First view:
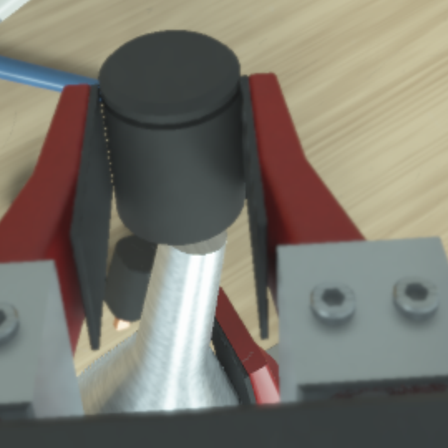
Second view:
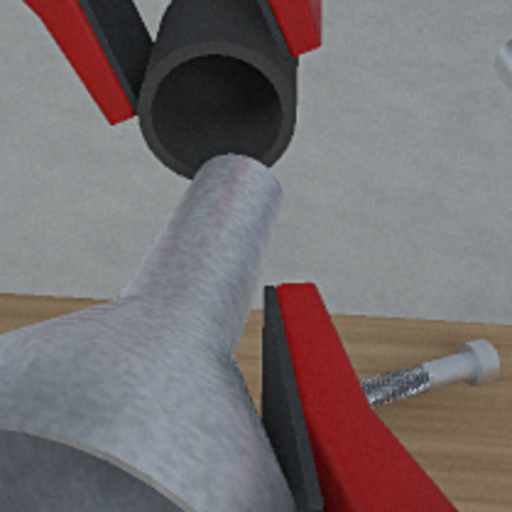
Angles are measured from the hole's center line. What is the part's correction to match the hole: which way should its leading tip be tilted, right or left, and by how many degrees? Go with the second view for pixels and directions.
Left, 11 degrees

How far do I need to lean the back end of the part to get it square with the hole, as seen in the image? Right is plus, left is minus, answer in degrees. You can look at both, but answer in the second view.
11°

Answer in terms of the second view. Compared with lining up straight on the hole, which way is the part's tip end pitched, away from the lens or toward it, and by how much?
Toward the lens, 5°

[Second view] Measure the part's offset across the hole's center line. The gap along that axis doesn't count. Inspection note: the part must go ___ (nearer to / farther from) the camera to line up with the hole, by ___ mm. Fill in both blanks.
Nearer to, 3.7 mm

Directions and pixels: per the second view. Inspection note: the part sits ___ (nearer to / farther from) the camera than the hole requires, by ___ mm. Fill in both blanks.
Farther from, 3.7 mm

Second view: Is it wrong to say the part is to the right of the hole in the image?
No

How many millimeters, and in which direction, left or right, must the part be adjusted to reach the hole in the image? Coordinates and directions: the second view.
4.0 mm, left

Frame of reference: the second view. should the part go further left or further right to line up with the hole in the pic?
further left
